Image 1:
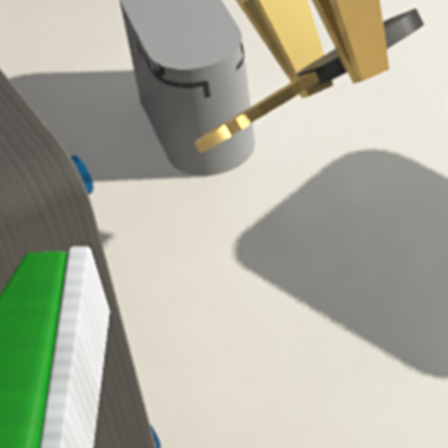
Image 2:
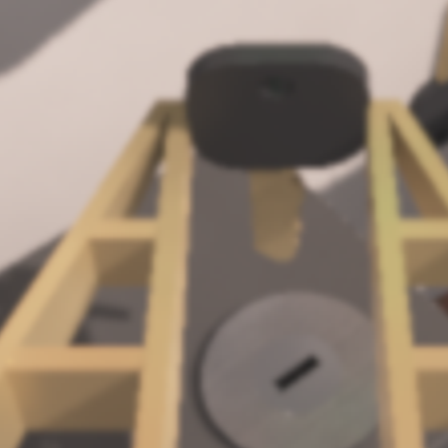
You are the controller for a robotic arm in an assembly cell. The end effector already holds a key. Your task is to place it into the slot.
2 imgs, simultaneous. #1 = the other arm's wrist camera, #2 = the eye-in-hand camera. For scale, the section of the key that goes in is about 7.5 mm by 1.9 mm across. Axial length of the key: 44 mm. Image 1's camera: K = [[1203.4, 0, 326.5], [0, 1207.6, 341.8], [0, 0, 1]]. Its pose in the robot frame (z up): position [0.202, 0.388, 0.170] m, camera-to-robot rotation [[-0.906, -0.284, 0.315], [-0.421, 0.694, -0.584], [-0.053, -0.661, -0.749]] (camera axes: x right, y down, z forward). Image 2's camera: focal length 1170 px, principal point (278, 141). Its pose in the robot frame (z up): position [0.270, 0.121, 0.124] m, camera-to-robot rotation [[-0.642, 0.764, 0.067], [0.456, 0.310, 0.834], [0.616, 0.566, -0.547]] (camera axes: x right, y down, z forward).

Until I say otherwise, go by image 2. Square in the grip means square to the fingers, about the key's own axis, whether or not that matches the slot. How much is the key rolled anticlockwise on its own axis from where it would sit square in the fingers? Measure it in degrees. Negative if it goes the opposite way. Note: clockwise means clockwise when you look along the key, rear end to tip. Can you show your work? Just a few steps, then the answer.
Across its tip, its midline runs from (274, 253) to (290, 253)
Square in the fingers, that would run from (274, 253) to (290, 253)
So it's rolled about 0°
Answer: 0
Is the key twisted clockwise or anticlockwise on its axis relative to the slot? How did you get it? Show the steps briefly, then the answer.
Across its tip, its midline runs from (274, 253) to (290, 253)
Matched to the slot, that would run from (276, 258) to (289, 249)
So it's rolled about 38° clockwise
Answer: clockwise
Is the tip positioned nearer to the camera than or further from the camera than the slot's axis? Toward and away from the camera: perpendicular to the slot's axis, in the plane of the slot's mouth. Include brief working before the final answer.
Image 2: tip at (282, 253), slot at (297, 372)
Image 1: tip at (198, 147), slot at (51, 183)
Let g be the gap along the axis, d the offset away from image 2's camera, and s the offset to the right in image 2
s ≈ -0.8 mm
In image 2 it looks 16.2 mm out along the axis: 0.51 g + 0.86 d = 16.2
In image 1 it looks 24.0 mm out along the axis: 0.98 g - 0.02 d + 0.19 s = 24.0
Solving: g = 24.7 mm, d = 4.2 mm
Answer: further
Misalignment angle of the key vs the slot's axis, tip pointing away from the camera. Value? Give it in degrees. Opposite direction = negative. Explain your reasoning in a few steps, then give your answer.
Tip at (282, 253)
30 mm back along its center line: (278, 126)
If it were straight, that would be at (271, 102)
The difference has a component of 23.1 px nearer to the camera
At about 6.21 px/mm, that's 23.1 / 6.21 = 3.7 mm
Its rear end leans asin(3.7 / 30) = 7° that way, so its tip points further from the camera
Answer: +7
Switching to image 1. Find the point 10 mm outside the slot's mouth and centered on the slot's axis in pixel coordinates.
(109, 158)
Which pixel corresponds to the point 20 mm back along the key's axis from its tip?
(297, 87)
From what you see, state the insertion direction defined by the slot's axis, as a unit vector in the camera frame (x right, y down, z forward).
[-0.84, 0.44, -0.33]
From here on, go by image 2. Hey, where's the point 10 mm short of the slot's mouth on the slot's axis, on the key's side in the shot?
(294, 337)
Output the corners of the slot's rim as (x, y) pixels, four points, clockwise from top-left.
(272, 382), (312, 353), (322, 363), (281, 392)
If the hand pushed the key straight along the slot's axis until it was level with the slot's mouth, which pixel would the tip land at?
(290, 349)
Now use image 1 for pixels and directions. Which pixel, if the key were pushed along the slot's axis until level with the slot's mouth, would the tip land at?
(61, 208)
